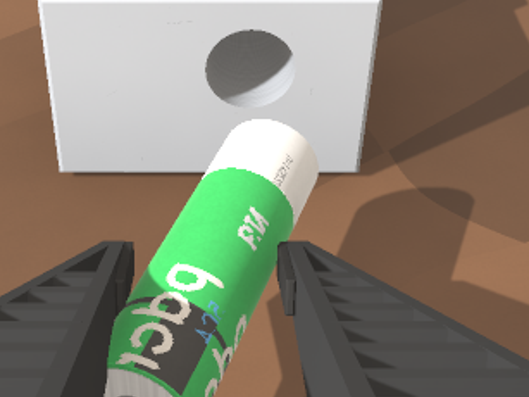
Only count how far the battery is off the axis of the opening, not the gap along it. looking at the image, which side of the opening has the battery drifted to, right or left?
right
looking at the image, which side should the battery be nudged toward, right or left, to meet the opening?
left
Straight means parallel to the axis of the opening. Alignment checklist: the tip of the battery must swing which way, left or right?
left
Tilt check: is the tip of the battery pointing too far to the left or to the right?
right
